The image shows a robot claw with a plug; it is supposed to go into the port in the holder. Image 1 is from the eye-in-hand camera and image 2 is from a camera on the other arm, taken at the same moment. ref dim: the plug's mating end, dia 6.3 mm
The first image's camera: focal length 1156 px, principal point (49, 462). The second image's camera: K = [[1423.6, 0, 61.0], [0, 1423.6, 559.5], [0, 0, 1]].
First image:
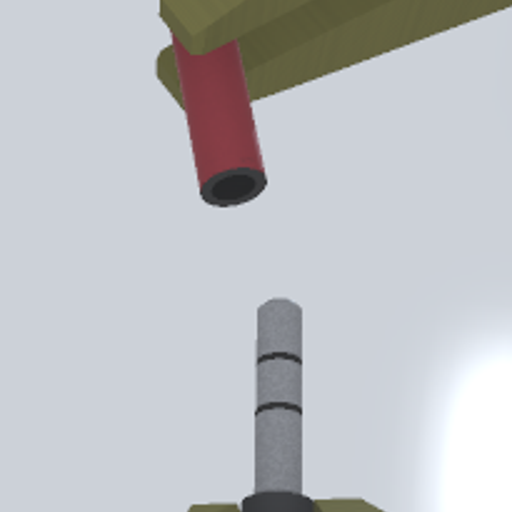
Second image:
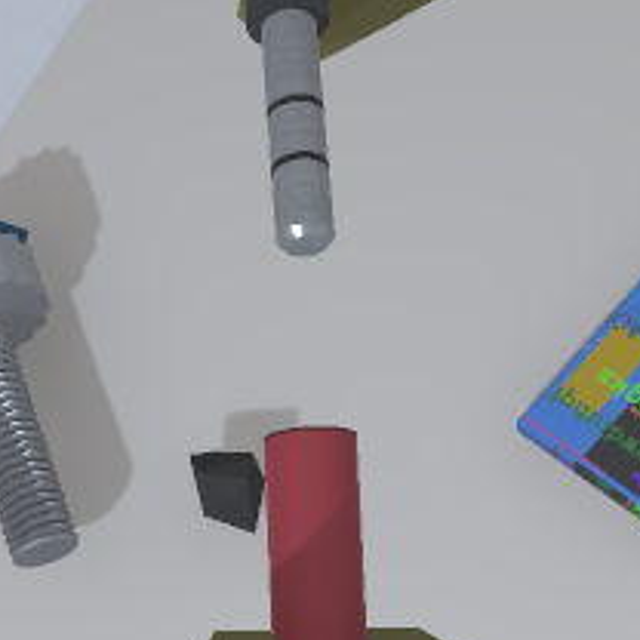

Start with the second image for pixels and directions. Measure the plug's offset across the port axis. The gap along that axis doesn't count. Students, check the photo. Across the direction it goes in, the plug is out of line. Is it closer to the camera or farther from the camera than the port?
Closer

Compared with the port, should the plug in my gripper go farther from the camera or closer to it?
It should go farther from the camera.

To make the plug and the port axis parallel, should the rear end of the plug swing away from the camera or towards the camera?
towards
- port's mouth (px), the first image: (233, 187)
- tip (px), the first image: (279, 305)
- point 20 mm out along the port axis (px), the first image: (256, 305)
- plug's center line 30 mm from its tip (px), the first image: (277, 503)
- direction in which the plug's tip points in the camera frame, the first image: [0.08, -0.93, 0.35]
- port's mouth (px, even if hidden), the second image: (309, 437)
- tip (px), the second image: (306, 246)
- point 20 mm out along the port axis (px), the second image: (301, 261)
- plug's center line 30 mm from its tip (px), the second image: (288, 21)
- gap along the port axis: 21 mm
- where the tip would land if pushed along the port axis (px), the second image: (314, 430)
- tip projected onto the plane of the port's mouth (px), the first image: (254, 184)
